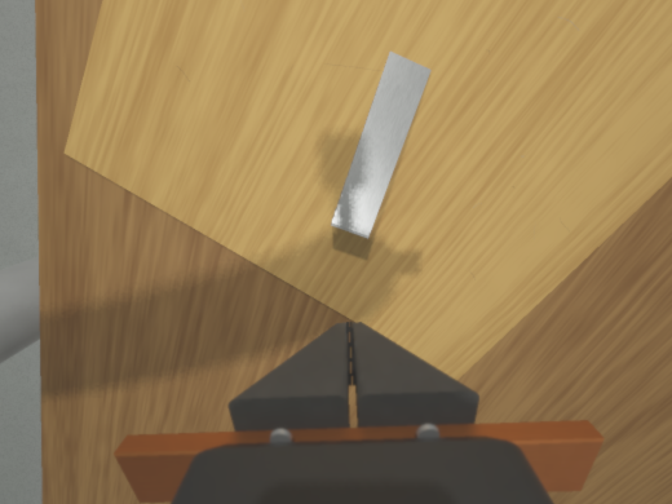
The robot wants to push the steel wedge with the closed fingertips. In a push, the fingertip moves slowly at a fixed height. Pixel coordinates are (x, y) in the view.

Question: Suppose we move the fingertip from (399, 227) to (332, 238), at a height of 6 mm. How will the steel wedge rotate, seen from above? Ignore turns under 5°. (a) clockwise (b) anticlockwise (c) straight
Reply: a
